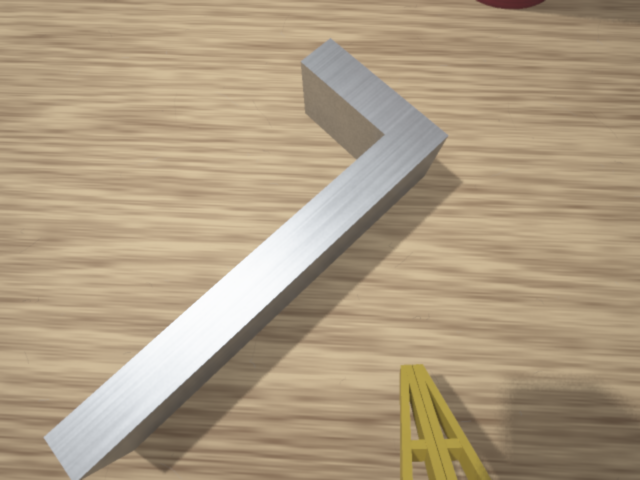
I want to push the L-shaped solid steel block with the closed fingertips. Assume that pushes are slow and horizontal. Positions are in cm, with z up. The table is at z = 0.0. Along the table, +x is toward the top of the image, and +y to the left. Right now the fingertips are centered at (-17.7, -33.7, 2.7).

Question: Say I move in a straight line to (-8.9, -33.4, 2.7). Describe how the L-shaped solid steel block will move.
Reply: It slides, and turns counterclockwise by about 15° (seen from above).
